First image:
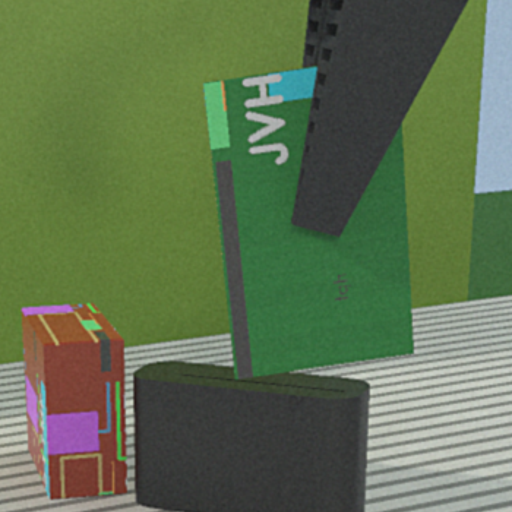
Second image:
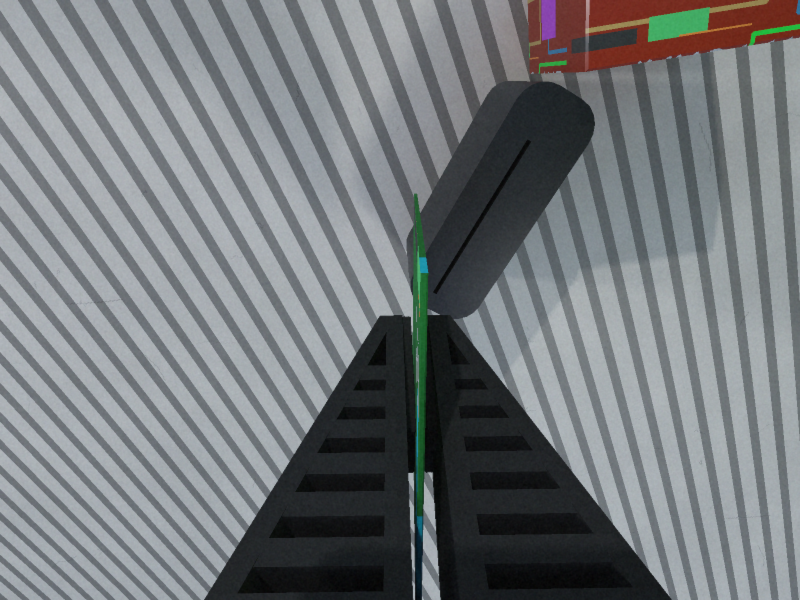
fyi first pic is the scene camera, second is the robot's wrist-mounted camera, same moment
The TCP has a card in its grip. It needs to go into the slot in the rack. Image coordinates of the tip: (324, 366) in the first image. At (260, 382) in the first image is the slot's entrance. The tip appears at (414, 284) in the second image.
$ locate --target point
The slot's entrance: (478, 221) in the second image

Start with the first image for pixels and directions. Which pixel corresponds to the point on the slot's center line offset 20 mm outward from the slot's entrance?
(261, 320)
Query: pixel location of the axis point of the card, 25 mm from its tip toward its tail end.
(318, 285)
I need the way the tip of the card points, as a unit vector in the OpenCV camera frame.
[0.13, 0.91, 0.40]
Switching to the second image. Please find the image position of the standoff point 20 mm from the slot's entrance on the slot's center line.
(491, 242)
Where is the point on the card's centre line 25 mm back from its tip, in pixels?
(415, 312)
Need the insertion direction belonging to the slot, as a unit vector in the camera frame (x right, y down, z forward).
[-0.01, -0.42, 0.91]
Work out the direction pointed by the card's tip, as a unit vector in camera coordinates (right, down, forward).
[0.02, -0.31, 0.95]
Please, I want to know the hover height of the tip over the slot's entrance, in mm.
9.9 mm
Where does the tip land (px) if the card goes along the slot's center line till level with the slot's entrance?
(413, 272)
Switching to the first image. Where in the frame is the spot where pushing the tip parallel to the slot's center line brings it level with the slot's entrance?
(323, 398)
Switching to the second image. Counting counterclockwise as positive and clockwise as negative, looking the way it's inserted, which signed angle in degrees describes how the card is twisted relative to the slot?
28°
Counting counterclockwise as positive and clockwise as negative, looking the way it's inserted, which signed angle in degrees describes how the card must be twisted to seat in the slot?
-28°
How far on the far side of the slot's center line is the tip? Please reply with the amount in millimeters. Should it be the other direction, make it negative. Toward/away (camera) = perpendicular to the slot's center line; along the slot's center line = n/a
9.0
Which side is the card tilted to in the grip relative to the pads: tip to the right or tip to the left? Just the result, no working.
right
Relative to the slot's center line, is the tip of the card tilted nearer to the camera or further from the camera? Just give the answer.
further
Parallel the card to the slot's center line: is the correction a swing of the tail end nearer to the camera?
no
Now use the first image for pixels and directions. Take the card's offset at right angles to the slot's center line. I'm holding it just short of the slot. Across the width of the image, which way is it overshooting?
To the right.
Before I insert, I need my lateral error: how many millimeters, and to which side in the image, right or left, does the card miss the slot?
19.5 mm, right
